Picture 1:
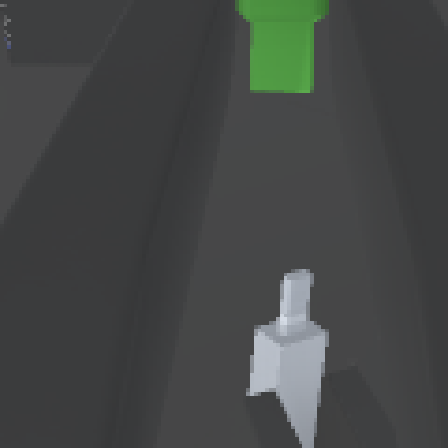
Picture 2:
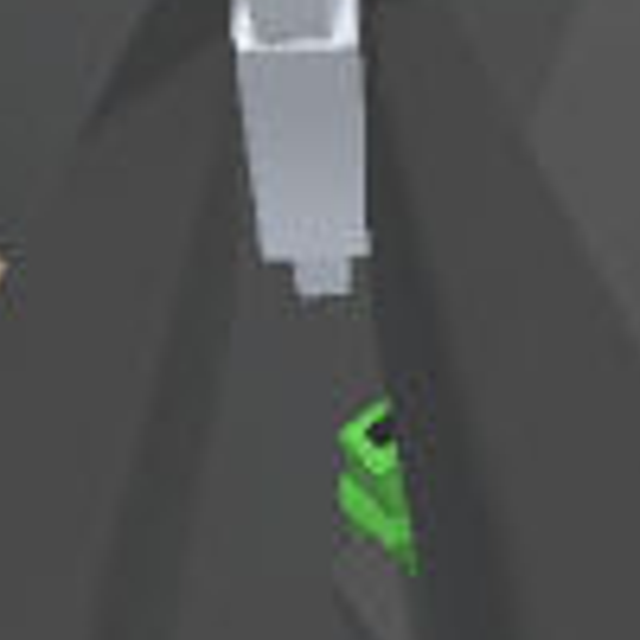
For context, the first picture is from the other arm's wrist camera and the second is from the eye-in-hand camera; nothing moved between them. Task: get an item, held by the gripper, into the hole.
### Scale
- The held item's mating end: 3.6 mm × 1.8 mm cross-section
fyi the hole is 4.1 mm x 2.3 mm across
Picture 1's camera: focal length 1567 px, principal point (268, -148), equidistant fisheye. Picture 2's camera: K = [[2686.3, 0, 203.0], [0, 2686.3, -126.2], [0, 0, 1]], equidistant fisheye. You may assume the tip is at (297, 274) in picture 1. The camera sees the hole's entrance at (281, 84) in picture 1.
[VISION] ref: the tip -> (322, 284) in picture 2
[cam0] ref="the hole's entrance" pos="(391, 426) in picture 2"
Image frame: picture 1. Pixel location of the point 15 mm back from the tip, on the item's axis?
(285, 381)
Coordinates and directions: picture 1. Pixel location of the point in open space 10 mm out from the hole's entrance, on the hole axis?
(280, 163)
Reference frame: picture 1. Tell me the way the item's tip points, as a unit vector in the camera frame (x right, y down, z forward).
[0.09, -0.97, -0.24]
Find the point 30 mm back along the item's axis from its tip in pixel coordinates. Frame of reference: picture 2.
(295, 21)
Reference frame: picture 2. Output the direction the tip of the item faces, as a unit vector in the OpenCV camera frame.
[0.09, 0.63, 0.77]
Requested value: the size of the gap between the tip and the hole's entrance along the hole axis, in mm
24.5 mm
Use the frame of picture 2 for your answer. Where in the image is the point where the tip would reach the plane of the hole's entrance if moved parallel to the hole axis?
(373, 449)
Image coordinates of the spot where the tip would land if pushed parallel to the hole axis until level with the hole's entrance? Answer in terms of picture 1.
(301, 86)
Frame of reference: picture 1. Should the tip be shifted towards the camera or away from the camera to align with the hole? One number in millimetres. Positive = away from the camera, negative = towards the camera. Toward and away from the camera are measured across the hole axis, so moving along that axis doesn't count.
0.7
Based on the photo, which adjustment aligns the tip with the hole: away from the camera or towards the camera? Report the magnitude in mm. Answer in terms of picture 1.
Away, 0.7 mm
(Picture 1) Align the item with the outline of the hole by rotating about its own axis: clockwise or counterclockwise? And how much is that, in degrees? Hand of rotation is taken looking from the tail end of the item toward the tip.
Hard to tell from this view: somewhere between 17 deg counterclockwise and 53 deg counterclockwise. A closer look or another angle would help.
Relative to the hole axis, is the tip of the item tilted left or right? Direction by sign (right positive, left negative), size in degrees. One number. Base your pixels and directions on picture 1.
5
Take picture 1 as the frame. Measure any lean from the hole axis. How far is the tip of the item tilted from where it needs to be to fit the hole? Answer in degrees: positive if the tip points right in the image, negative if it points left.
+5°
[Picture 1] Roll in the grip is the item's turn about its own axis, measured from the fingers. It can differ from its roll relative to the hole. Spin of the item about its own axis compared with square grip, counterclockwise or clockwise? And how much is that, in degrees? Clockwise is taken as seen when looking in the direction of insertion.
Can't tell exactly from this view: somewhere between 24 deg clockwise and 12 deg counterclockwise. I'd look again from closer, or from another side.
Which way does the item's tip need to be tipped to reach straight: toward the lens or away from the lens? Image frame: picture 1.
Toward the lens, by 4°.
